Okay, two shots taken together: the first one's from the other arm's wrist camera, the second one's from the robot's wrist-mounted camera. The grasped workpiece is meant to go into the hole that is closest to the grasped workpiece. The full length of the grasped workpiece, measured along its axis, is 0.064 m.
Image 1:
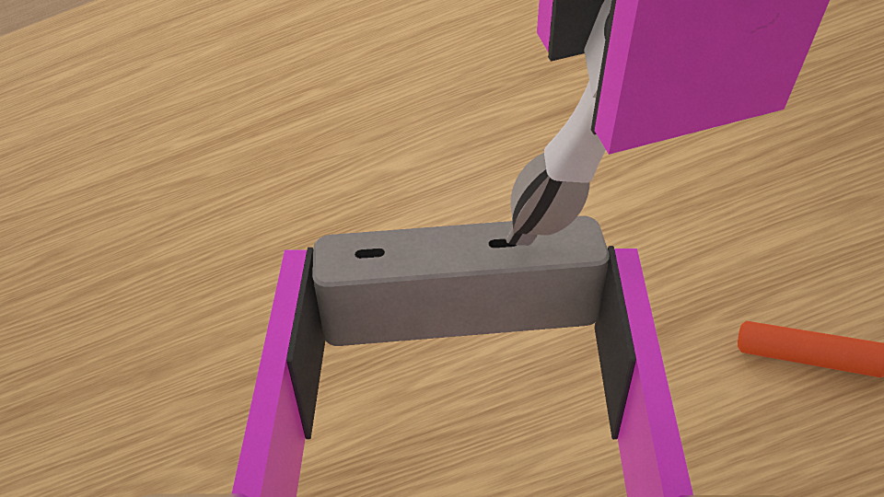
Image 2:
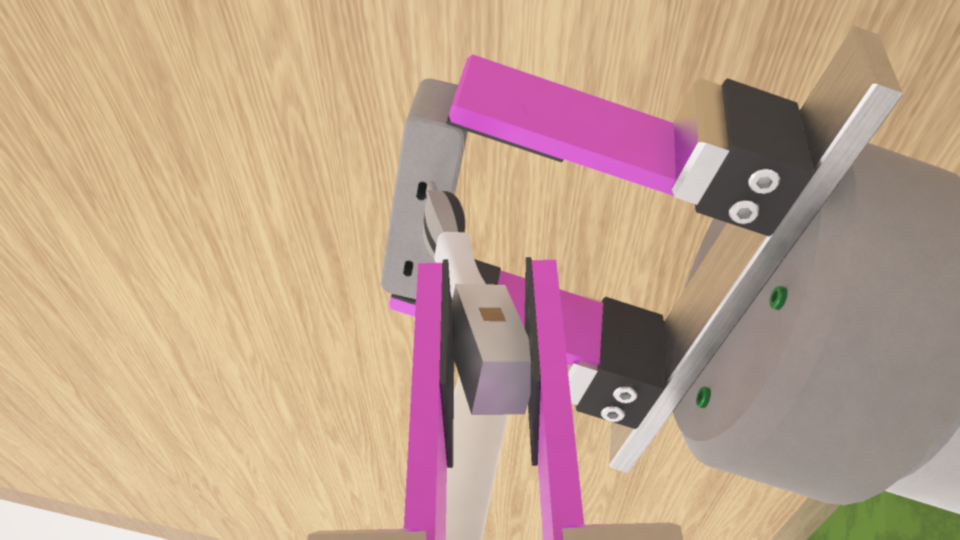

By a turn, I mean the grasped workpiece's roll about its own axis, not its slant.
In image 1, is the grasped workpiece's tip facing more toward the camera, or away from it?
Away

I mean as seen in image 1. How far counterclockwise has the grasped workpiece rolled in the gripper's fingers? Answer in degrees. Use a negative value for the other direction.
-11.7

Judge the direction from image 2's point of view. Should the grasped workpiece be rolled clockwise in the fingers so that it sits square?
No

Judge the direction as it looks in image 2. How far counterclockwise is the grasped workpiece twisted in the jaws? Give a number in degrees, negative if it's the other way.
-11.7

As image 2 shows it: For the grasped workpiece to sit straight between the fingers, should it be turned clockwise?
No
